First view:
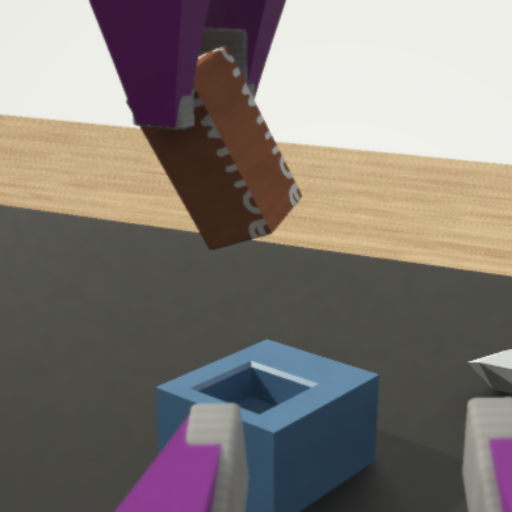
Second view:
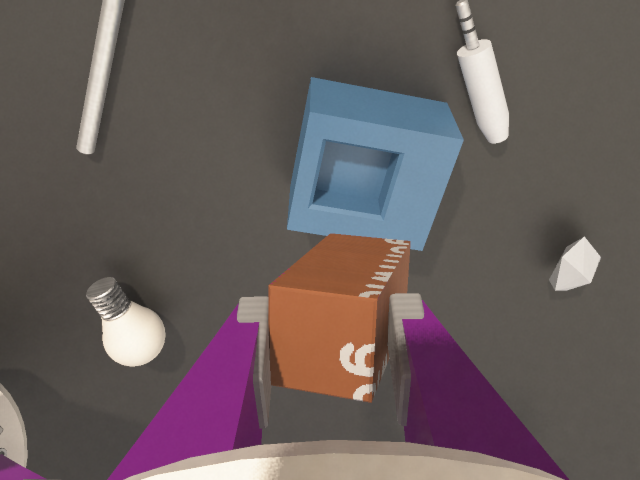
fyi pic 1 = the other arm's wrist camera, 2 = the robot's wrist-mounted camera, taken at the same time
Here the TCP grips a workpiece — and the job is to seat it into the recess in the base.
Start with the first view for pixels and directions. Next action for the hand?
Swing the workpiece's rear end 27 deg to the right and 4 deg away from the viewer, pivoting on its tip. Turn it 13 deg clockwise, as seen from its rear end. Then guide it straight in.
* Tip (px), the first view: (257, 224)
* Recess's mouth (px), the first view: (254, 385)
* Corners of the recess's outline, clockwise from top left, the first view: (195, 388), (251, 363), (312, 383), (258, 411)
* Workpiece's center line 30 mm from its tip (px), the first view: (197, 112)
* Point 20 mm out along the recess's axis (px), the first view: (254, 313)
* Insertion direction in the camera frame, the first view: [-0.03, 0.94, 0.34]
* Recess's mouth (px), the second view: (354, 181)
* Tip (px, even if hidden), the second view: (368, 275)
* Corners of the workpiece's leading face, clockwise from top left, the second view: (332, 234), (408, 242), (403, 315), (330, 306)
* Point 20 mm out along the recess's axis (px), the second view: (358, 220)
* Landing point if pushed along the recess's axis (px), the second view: (358, 182)
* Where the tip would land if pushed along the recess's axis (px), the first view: (257, 384)

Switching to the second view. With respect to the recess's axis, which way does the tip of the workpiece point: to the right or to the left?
Right

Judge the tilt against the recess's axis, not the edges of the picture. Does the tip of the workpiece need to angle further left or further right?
Further left

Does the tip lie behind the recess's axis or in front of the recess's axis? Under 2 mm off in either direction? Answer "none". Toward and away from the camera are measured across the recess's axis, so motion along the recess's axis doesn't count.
none
